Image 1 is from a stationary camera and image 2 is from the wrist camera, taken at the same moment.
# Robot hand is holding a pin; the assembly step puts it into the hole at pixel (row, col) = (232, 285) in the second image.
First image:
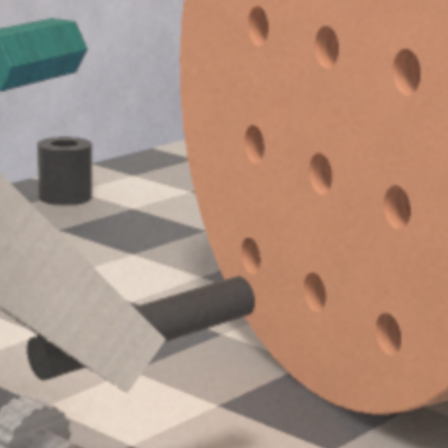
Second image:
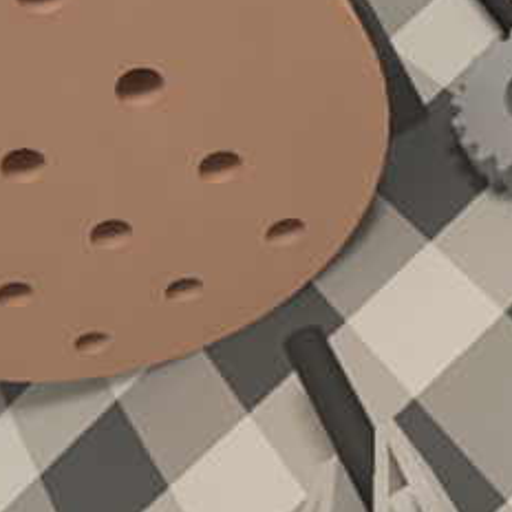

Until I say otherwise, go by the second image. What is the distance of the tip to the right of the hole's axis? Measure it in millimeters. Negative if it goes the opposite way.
-3.1

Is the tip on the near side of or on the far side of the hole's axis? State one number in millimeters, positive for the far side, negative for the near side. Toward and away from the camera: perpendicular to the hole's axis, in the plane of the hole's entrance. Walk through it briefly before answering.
The second image: tip at (303, 339), hole at (285, 232)
The first image: tip at (242, 295), hole at (388, 333)
Let g be the gap along the axis, d the offset away from the second image's camera, and s the offset to the right in the second image
s ≈ -3.1 mm
In the second image it looks 17.4 mm out along the axis: 0.78 g + 0.62 d + 0.01 s = 17.4
In the first image it looks -11.4 mm across the axis (down is positive): 0.7 d + 0.71 s = -11.4
Solving: g = 32.8 mm, d = -13.1 mm
Answer: -13.1

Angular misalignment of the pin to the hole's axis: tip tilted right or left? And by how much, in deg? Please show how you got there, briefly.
Tip at (303, 339)
20 mm back along its center line: (355, 439)
If it were straight, that would be at (338, 445)
The difference has a component of 18.0 px right
At about 6.6 px/mm, that's 18.0 / 6.6 = 2.7 mm
Its rear end leans asin(2.7 / 20) = 8° that way, so its tip points left
Answer: 8° left

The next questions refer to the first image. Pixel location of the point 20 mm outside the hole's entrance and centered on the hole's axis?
(297, 353)

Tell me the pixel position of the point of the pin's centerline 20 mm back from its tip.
(144, 326)

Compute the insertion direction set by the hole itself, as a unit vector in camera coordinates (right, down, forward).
[0.85, -0.15, 0.50]

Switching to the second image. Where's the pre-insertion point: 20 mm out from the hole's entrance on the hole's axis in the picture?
(313, 313)

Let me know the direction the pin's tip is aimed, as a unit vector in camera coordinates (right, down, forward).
[-0.42, -0.70, 0.57]

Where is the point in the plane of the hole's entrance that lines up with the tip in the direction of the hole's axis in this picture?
(256, 194)

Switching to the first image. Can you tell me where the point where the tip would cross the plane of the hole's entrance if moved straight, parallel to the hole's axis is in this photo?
(397, 266)

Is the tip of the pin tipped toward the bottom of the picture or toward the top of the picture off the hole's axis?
Up

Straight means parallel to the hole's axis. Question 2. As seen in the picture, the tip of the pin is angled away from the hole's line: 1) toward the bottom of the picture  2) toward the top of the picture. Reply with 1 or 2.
2
